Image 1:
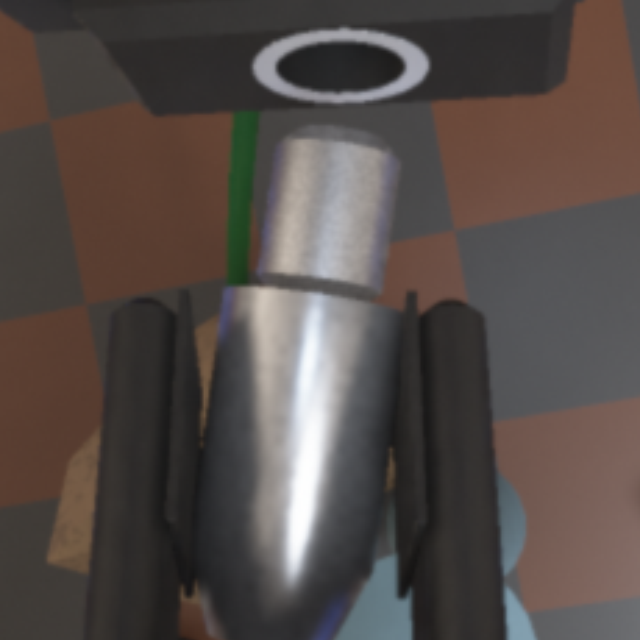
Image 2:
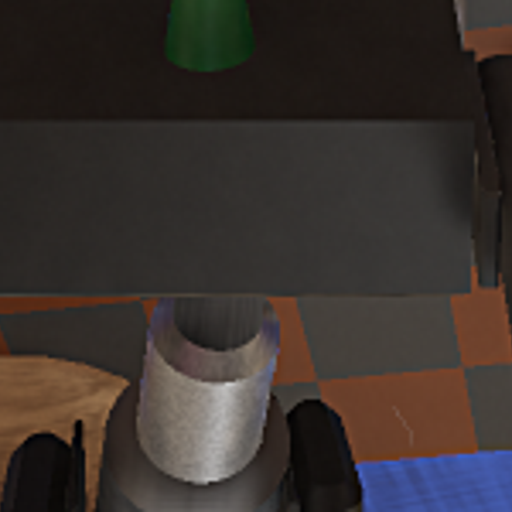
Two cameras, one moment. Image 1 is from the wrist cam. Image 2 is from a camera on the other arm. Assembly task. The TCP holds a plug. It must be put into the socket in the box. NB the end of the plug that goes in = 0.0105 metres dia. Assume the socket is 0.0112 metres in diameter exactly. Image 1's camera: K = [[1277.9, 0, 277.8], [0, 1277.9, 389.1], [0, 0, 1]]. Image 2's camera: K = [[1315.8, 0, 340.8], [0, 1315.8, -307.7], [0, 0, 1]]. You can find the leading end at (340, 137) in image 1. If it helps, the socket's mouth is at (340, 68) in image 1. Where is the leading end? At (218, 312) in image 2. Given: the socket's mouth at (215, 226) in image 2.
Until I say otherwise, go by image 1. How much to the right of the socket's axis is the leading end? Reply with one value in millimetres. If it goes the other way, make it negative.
0.0
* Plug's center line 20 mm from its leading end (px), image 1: (306, 374)
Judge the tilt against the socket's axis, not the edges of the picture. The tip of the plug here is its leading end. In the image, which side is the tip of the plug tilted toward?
Right
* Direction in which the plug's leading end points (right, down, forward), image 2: [0.15, -0.92, -0.36]
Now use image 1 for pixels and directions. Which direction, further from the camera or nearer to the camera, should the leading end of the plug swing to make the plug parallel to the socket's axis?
Further
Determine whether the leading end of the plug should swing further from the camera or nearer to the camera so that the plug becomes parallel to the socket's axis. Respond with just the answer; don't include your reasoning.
Further
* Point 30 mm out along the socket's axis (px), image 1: (340, 416)
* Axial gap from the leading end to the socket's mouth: 6.8 mm
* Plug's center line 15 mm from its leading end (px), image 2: (196, 445)
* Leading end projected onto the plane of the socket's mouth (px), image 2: (216, 239)
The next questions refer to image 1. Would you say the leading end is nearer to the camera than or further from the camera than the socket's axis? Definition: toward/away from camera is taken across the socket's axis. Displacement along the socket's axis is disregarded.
Nearer
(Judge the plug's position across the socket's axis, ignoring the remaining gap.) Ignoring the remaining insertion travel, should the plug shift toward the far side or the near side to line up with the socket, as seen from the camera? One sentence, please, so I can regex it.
It should shift toward the far side.
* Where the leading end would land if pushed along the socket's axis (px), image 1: (340, 60)
